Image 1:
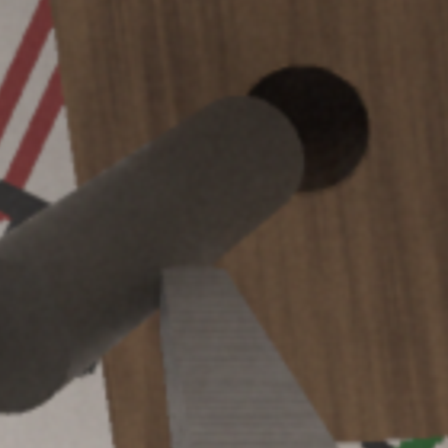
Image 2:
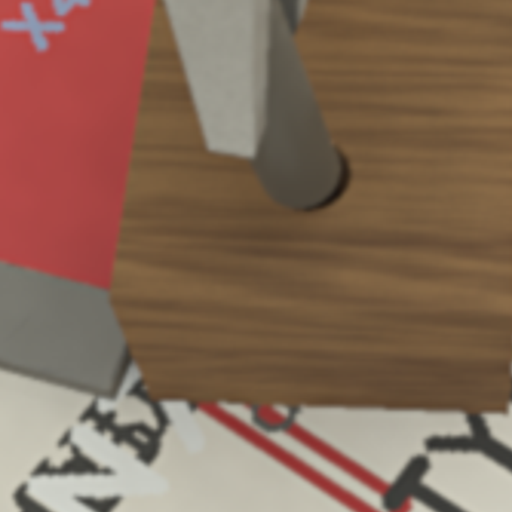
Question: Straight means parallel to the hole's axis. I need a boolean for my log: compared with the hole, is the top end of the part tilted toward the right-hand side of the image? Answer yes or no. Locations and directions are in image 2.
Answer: no

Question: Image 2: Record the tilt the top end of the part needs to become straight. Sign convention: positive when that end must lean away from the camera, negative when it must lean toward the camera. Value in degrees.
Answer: 12°

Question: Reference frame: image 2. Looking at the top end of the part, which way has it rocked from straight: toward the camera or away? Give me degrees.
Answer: Toward the camera, 12°

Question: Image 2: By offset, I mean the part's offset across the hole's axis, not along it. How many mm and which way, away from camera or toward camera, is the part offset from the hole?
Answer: 5 mm toward the camera.

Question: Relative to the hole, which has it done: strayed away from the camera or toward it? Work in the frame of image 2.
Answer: toward

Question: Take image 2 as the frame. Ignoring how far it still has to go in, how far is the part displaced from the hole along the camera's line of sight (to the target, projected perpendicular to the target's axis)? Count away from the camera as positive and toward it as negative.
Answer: -5 mm

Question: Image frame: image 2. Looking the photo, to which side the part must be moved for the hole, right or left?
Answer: Right

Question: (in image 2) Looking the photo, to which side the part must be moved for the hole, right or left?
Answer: Right

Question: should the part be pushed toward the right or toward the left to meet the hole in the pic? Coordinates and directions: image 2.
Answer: toward the right
